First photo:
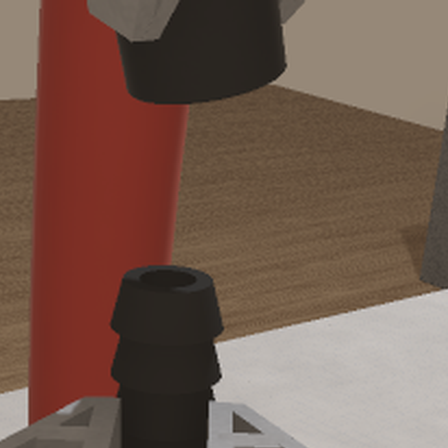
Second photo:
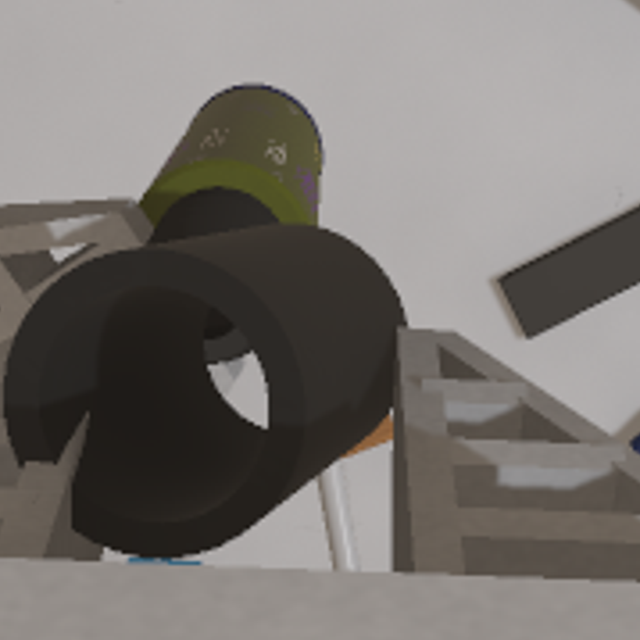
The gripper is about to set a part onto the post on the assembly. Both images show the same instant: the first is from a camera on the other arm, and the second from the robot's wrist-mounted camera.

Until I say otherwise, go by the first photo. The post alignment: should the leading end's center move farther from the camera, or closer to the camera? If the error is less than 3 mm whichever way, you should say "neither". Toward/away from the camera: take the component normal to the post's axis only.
Closer
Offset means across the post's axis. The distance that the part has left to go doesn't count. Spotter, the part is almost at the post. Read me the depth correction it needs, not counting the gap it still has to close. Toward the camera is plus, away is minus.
+6 mm
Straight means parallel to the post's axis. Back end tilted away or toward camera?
toward
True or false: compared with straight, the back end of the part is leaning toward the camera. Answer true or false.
true
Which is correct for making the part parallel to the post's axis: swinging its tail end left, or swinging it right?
Right
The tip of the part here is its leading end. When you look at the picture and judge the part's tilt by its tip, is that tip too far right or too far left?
The tip is too far right.
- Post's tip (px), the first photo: [168, 278]
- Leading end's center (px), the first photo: [207, 79]
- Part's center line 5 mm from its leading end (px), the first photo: [199, 28]
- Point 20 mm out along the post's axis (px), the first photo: [172, 81]
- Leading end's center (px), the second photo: [292, 343]
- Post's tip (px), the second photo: [205, 301]
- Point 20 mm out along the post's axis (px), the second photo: [187, 354]
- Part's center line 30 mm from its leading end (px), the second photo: [173, 396]
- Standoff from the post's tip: 19 mm
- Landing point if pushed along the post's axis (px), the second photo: [297, 293]
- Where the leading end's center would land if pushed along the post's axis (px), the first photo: [200, 262]
